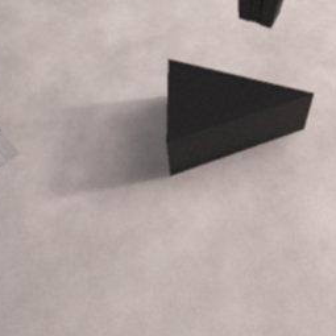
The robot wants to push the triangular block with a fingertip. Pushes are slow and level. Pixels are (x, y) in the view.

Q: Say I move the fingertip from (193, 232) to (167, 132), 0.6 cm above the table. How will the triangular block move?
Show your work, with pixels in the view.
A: In the view, it goes mostly up.
The center of mass is at (215, 114). Projected to the push's height, it's at (215, 127).
The push's line passes left of the center of mass.
Pushing up, left of the center of mass, turns it clockwise.
Answer: It slides, and turns clockwise by about 40° (seen from above).
